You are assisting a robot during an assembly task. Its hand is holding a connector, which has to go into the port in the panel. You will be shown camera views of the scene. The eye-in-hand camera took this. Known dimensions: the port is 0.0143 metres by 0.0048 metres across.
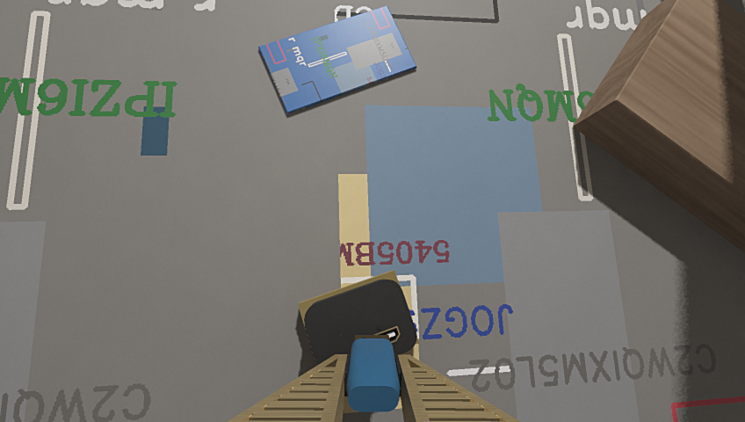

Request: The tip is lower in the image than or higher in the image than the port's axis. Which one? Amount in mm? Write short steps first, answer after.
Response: Tip at [371, 340], port at [383, 338]
Gap along the axis ≈ 6.3 mm
Pushed straight in, it lands at [370, 337]
Its miss has a component of 1.4 px up in the image
Scale that way ≈ 2.4 px/mm
Offset = 1.4 / 2.4 = 0.6 mm
Answer: Higher, 0.6 mm
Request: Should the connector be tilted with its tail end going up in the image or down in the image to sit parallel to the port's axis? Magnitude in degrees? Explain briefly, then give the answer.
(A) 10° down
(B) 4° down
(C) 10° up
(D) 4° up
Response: Tip at [371, 340]
30 mm back along its center line: [372, 372]
If it were straight, that would be at [381, 356]
The difference has a component of 16.0 px down in the image
At about 3.18 px/mm, that's 16.0 / 3.18 = 5.0 mm
Its tail end leans asin(5.0 / 30) = 10° that way, so its tip points up in the image
Answer: C
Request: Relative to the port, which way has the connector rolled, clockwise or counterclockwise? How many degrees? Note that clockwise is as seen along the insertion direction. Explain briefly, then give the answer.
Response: Across its tip, its midline runs from [355, 340] to [388, 340]
Matched to the port, that would run from [355, 345] to [387, 334]
So it's rolled about 19° clockwise
Answer: Clockwise, 19°
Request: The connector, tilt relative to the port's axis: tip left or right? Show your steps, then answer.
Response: Tip at [371, 340]
30 mm back along its center line: [372, 372]
If it were straight, that would be at [381, 356]
The difference has a component of 8.6 px left
At about 2.99 px/mm, that's 8.6 / 2.99 = 2.9 mm
Its tail end leans asin(2.9 / 30) = 6° that way, so its tip points right
Answer: Right
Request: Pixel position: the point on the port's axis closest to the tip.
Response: [385, 341]
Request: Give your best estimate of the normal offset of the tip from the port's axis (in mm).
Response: 5.6 mm
